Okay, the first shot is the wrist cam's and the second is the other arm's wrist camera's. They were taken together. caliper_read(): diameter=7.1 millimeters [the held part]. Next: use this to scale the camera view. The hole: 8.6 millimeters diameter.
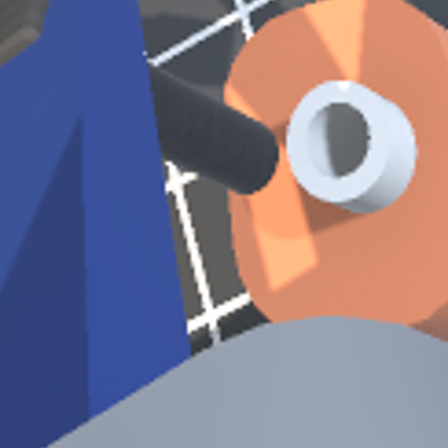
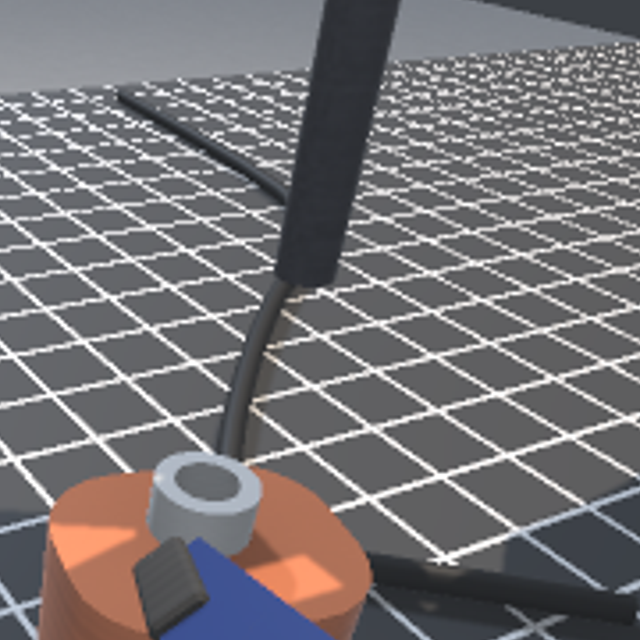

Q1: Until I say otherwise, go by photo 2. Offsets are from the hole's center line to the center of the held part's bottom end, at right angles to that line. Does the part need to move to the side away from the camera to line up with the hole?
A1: No

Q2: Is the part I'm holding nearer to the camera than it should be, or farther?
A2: It's farther than it should be.

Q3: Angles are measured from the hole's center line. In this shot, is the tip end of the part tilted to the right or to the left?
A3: It's tilted to the right.

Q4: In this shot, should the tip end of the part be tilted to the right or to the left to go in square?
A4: It should be tilted to the left.

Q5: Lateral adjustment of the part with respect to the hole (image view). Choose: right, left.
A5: Left
